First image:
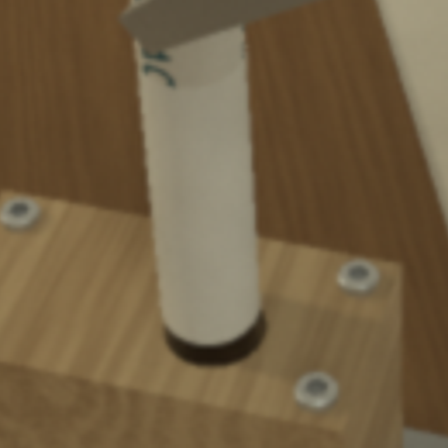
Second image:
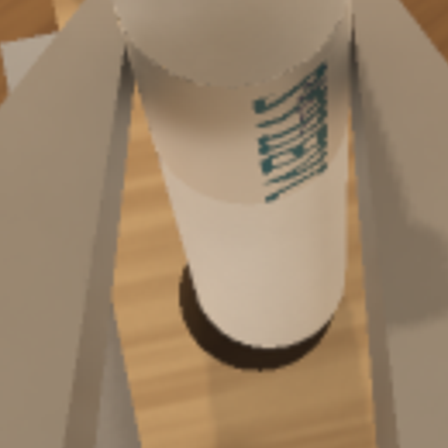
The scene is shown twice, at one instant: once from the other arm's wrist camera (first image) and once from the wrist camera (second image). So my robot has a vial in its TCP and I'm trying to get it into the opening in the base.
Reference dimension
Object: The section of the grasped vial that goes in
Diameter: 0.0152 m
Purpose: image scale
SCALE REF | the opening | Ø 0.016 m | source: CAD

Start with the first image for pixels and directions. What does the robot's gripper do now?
Swing the vial's tail end 2° away from the camera, pivoting on its tip. Shift the vial 1.8 mm towards the camera. Then push it straight in.
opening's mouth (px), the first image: (215, 328)
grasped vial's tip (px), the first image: (210, 309)
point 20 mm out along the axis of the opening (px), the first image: (207, 233)
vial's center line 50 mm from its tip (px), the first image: (192, 68)
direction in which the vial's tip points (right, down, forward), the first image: [0.02, 0.82, 0.58]
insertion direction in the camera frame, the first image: [0.03, 0.84, 0.54]
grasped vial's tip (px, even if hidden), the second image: (269, 275)
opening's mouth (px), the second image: (257, 294)
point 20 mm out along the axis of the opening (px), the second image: (257, 239)
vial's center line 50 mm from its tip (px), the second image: (249, 121)
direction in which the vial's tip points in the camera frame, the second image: [0.08, 0.29, 0.95]
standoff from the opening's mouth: 2.1 mm
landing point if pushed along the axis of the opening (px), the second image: (269, 281)
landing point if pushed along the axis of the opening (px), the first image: (211, 319)
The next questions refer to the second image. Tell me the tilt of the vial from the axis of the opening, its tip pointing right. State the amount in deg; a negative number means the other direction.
+2
